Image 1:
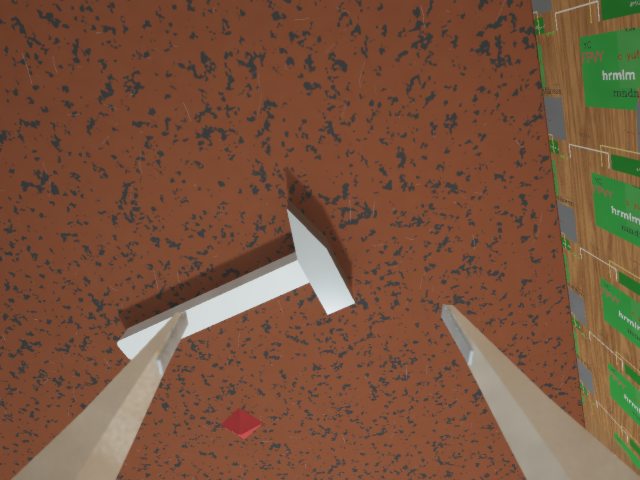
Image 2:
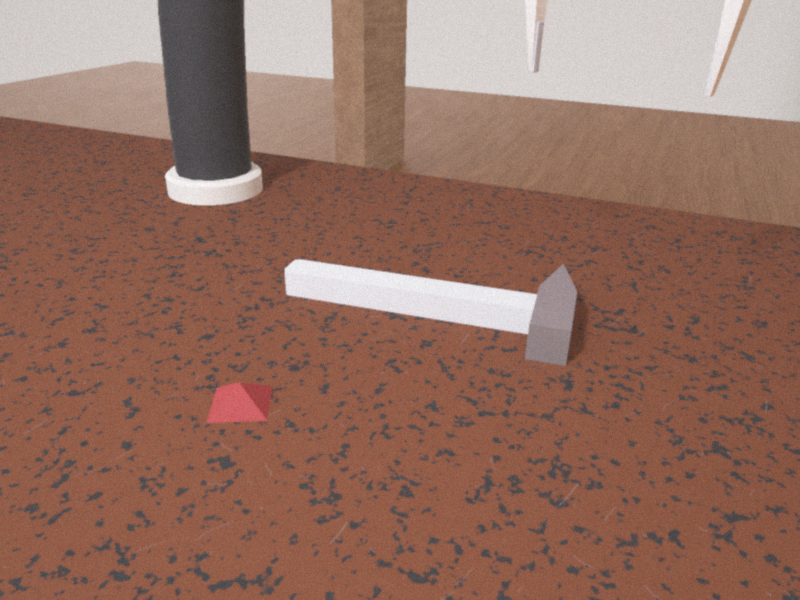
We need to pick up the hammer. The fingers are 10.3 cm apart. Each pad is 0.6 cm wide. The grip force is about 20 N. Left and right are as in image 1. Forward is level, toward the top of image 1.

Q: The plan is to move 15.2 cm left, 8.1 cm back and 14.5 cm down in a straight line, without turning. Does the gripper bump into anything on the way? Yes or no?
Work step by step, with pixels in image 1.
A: Path of the gripper's tip: [315, 313] to [131, 300]
Height above the table: 14.5 cm to -0.1 cm
After 19.7 cm, a finger hits the hammer at [210, 299].
Answer: Yes
